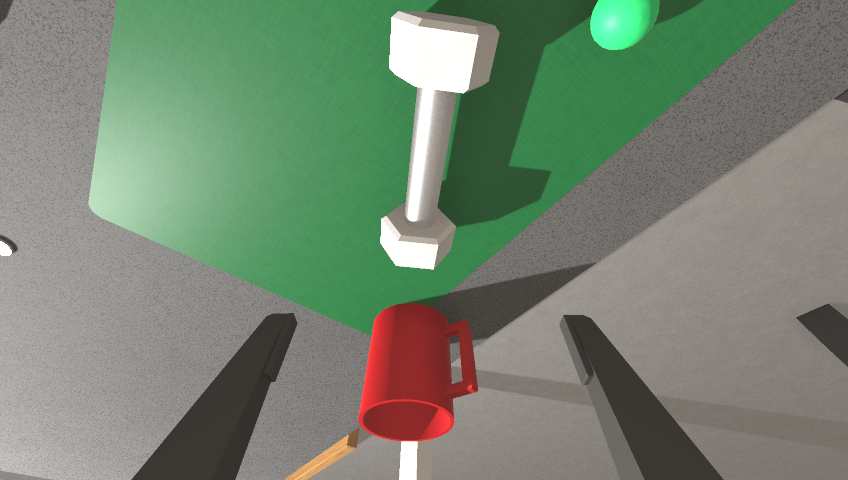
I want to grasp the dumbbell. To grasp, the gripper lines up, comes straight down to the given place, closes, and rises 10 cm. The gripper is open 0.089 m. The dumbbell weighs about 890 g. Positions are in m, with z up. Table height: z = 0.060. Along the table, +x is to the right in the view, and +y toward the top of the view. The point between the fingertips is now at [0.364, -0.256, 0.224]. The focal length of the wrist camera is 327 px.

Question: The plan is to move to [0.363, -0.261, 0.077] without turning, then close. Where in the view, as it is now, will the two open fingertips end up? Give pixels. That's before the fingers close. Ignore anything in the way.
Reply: [363, 153] and [490, 153]

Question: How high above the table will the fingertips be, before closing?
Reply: 0.017 m

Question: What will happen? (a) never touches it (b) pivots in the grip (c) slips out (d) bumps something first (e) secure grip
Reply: e

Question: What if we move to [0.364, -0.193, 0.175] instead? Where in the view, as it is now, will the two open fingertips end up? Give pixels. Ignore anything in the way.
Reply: [297, 83] and [562, 82]
